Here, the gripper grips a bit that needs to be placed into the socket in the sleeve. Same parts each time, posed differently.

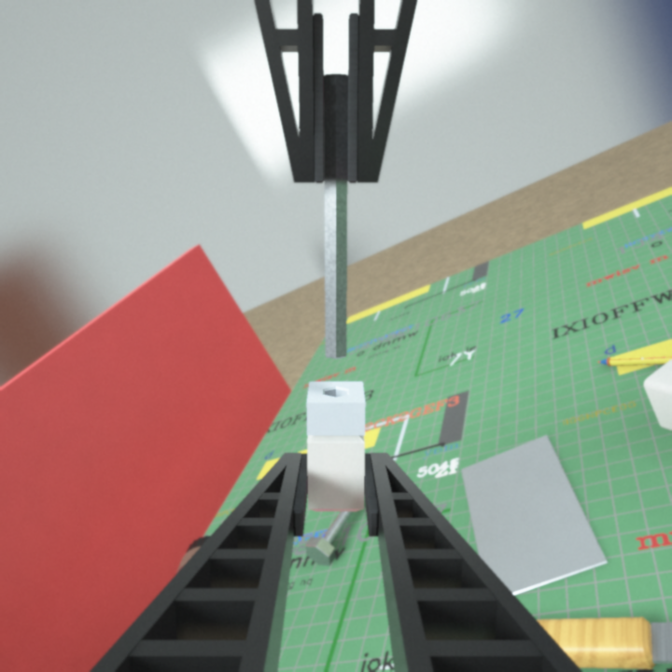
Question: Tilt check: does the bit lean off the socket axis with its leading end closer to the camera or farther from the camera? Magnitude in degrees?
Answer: 0 degrees
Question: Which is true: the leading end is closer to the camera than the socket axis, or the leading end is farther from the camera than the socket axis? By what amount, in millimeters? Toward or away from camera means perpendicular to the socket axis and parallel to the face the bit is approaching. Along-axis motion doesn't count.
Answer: 0.0 mm
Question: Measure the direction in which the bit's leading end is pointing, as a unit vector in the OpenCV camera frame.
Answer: [0.00, 0.96, 0.27]

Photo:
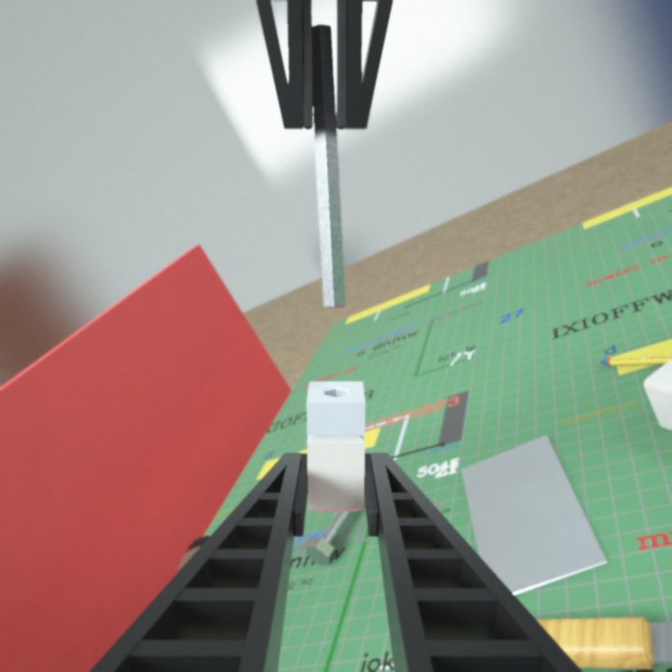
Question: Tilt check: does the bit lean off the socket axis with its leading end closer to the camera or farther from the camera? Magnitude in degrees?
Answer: 7 degrees closer
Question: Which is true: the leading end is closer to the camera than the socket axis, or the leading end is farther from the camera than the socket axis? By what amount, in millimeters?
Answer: 1.9 mm farther
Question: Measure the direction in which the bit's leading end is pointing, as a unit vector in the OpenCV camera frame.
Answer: [0.05, 0.99, 0.15]

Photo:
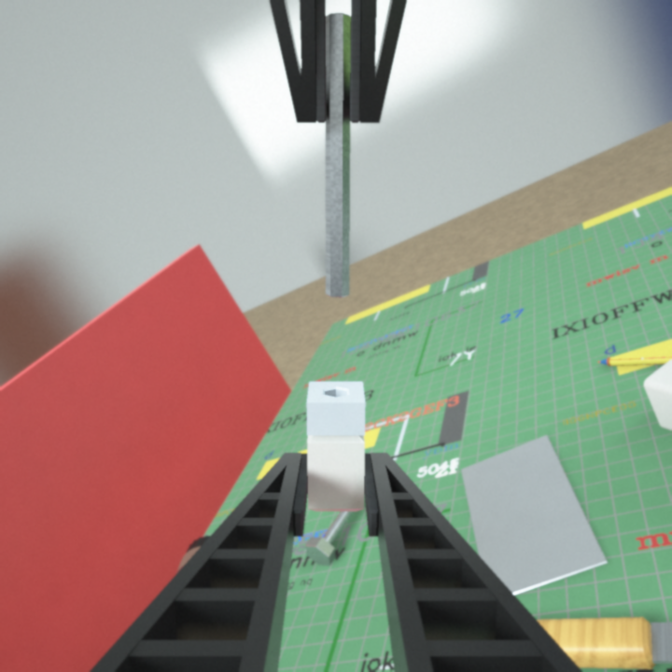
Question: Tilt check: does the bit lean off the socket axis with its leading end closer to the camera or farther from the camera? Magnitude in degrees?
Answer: 0 degrees
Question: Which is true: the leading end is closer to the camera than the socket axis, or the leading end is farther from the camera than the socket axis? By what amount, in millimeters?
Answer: 6.1 mm farther
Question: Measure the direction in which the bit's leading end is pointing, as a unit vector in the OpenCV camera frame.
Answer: [0.00, 0.96, 0.27]

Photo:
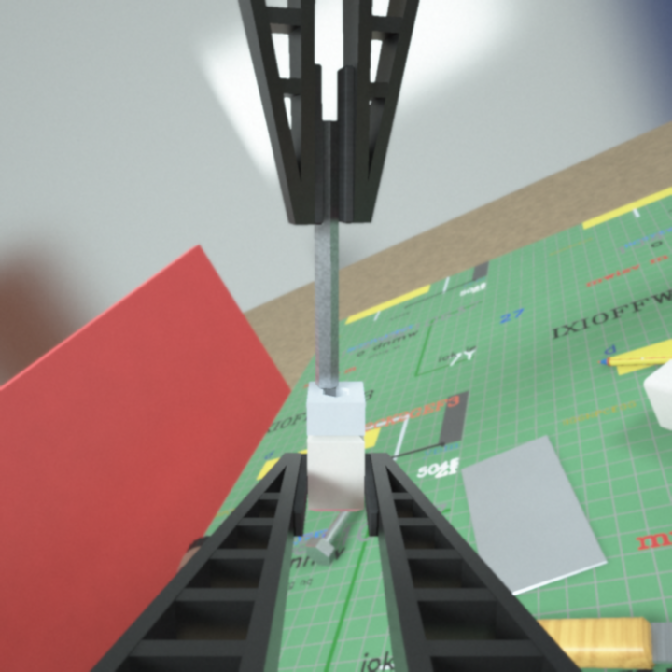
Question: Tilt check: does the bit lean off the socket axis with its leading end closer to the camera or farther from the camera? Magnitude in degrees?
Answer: 0 degrees
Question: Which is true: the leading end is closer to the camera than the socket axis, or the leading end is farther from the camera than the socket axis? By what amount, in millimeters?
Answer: 2.7 mm farther
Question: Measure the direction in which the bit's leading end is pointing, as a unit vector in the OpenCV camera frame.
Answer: [0.00, 0.96, 0.27]

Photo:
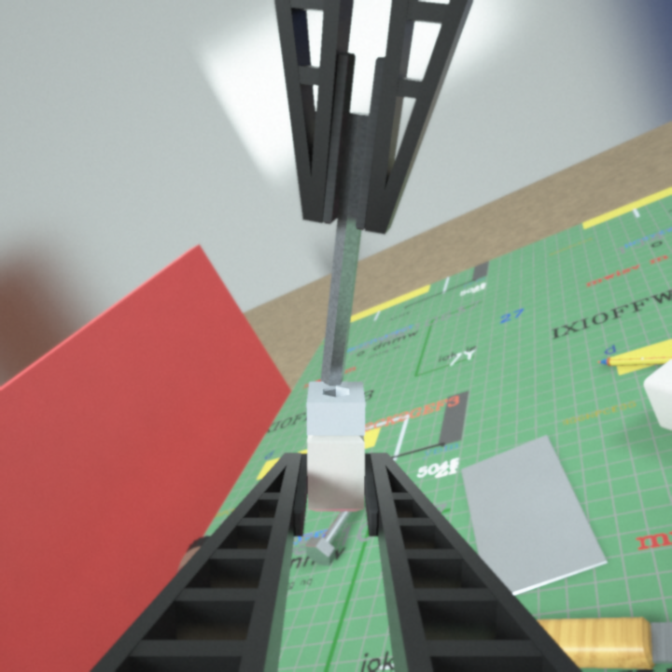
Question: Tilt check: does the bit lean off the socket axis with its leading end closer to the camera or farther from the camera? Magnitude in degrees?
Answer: 10 degrees farther
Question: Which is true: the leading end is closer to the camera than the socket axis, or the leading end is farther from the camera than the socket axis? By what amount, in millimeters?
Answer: 1.4 mm farther
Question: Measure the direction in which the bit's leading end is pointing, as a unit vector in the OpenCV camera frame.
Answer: [-0.10, 0.89, 0.44]
